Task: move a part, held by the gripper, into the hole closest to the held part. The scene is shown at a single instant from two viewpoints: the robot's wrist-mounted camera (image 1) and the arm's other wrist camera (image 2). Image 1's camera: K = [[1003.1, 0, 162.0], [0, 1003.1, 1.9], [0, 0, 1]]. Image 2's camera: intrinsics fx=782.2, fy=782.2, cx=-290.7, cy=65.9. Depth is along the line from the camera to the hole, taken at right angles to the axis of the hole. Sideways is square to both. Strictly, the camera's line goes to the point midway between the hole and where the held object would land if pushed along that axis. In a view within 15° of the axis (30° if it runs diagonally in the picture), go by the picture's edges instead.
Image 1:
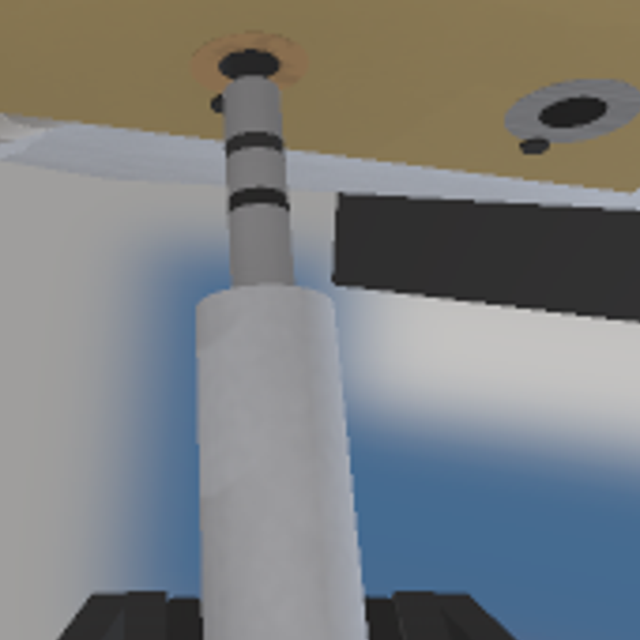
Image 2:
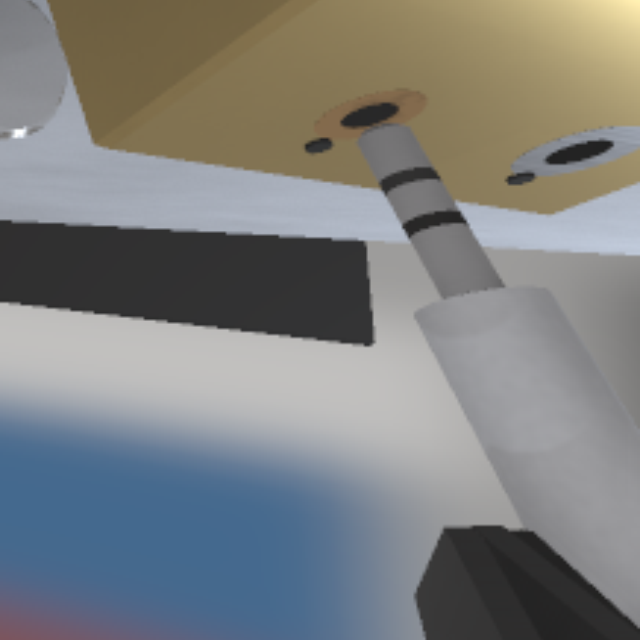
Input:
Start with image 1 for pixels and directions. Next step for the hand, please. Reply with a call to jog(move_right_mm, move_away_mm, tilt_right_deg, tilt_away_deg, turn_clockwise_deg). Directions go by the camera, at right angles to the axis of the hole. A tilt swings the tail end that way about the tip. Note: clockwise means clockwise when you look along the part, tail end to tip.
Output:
jog(0.0, 0.2, 0, 0, 0)
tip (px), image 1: (250, 84)
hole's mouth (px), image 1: (249, 65)
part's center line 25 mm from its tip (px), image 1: (278, 537)
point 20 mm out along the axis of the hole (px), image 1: (268, 395)
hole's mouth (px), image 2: (369, 115)
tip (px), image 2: (380, 130)
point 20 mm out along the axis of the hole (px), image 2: (515, 373)
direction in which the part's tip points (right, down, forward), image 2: [0.00, -0.82, 0.58]
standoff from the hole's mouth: 1.5 mm
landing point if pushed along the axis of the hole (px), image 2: (370, 114)
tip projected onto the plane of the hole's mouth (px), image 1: (249, 63)
